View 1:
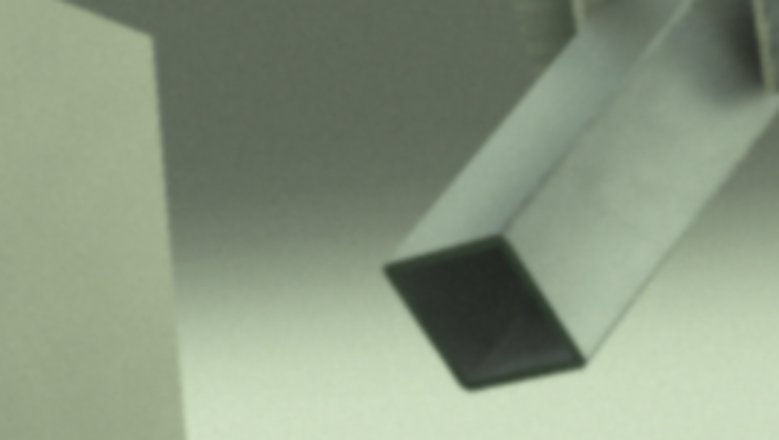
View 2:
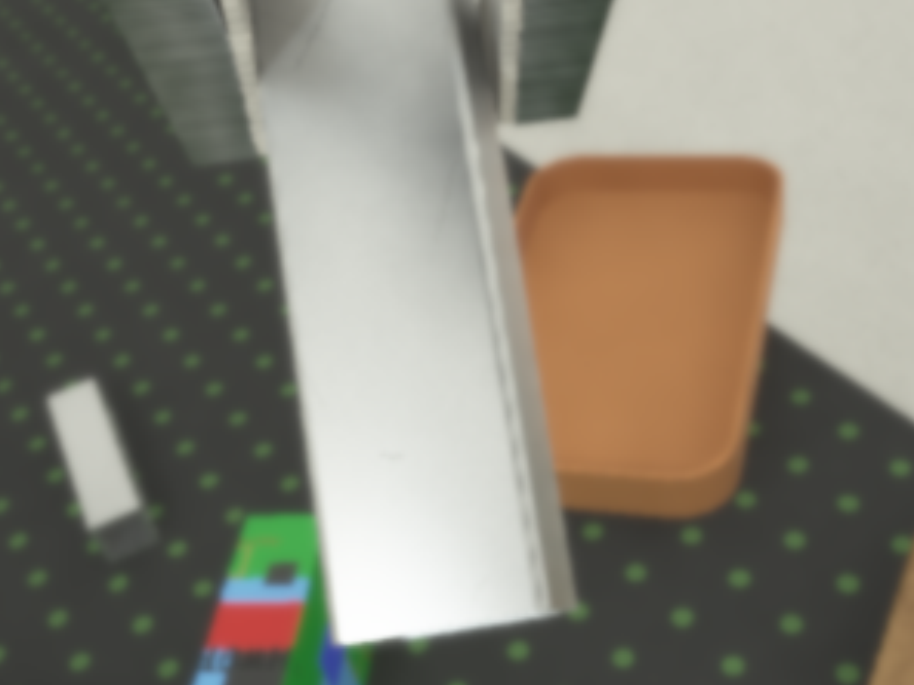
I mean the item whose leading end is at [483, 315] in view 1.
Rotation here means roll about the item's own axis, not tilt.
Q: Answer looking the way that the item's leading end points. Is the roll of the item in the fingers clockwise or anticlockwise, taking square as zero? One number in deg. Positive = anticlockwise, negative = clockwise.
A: -15
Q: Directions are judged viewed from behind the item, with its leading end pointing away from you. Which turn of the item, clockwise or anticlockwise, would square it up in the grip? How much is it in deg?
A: 15 degrees anticlockwise
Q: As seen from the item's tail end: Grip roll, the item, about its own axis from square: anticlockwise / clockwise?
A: clockwise
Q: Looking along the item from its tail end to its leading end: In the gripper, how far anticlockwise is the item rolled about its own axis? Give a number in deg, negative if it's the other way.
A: -15
